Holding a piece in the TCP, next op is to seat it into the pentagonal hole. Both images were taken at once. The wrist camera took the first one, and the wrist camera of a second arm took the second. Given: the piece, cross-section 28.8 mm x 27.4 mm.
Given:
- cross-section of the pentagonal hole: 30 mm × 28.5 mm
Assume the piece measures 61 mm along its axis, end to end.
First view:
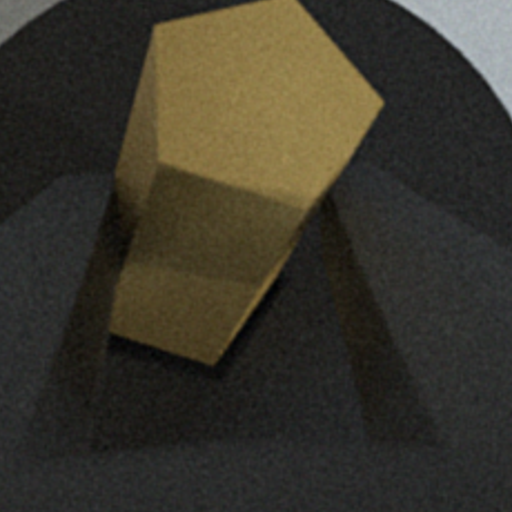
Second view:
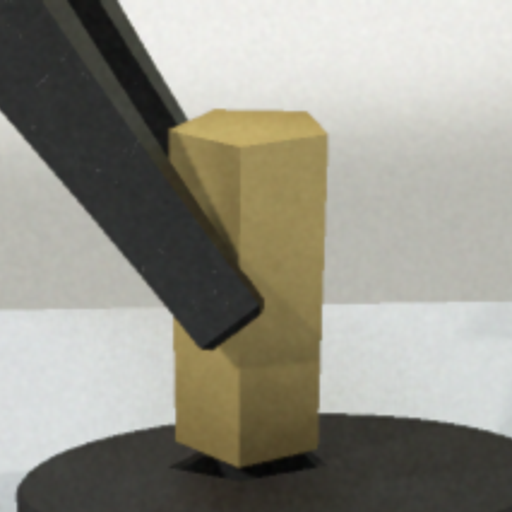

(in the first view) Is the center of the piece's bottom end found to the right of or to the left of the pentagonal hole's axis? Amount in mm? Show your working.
Bottom at [180, 276], pentagonal hole at [184, 285]
Gap along the axis ≈ 5.1 mm
Pushed straight in, it lands at [181, 285]
Its miss has a component of 2.7 px to the left
Scale that way ≈ 6.21 px/mm
Offset = 2.7 / 6.21 = 0.4 mm
Answer: left, 0.4 mm

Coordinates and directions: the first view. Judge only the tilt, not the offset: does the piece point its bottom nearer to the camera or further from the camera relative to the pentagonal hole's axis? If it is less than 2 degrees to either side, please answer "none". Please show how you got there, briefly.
Bottom at [180, 276]
50 mm back along its center line: [242, 137]
If it were straight, that would be at [164, 161]
The difference has a component of 17.9 px further from the camera
At about 7.51 px/mm, that's 17.9 / 7.51 = 2.4 mm
Its rear end leans asin(2.4 / 50) = 3° that way, so its bottom points nearer to the camera
Answer: nearer

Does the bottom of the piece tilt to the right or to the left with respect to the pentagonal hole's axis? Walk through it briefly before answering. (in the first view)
Bottom at [180, 276]
50 mm back along its center line: [242, 137]
If it were straight, that would be at [164, 161]
The difference has a component of 80.5 px to the right
At about 8.08 px/mm, that's 80.5 / 8.08 = 10.0 mm
Its rear end leans asin(10.0 / 50) = 12° that way, so its bottom points to the left
Answer: left

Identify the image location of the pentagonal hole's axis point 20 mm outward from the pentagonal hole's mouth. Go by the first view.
[179, 248]

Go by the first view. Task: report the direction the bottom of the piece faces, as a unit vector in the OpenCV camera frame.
[-0.18, 0.40, 0.90]

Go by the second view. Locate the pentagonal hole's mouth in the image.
[249, 460]

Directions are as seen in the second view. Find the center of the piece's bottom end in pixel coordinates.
[249, 435]

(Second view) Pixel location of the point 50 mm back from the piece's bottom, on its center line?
[251, 185]

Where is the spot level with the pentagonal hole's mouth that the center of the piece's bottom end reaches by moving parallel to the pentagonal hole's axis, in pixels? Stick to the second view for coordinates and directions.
[250, 459]
